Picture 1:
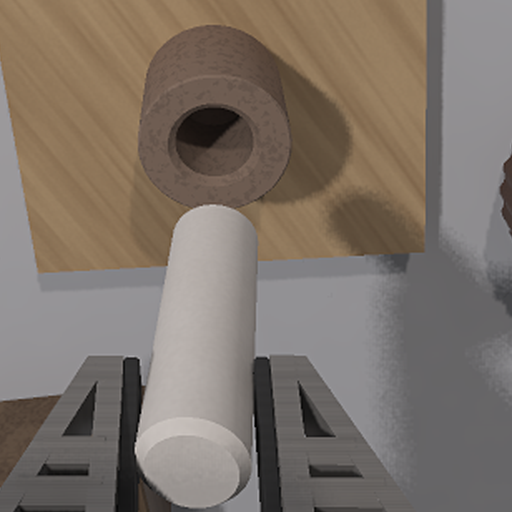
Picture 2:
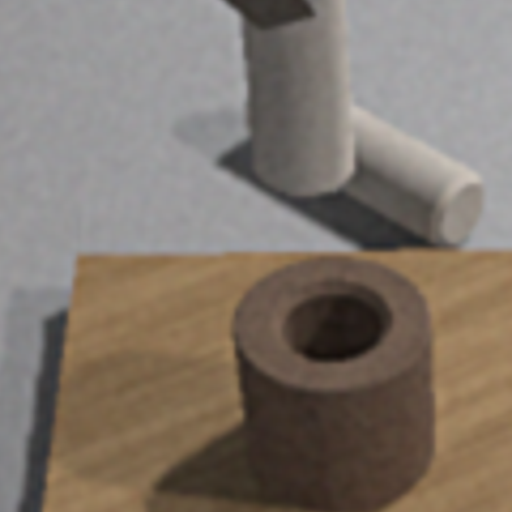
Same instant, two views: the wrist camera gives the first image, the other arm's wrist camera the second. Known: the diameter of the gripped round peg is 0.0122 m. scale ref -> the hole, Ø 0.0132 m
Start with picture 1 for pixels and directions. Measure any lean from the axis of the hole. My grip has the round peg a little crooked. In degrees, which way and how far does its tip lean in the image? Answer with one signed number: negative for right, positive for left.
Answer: -4°
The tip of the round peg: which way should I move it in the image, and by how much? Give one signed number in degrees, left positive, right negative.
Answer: 4°
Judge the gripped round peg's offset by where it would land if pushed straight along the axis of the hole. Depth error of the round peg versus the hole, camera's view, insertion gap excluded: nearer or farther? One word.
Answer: farther
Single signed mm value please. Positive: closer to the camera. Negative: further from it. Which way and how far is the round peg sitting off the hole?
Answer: -2
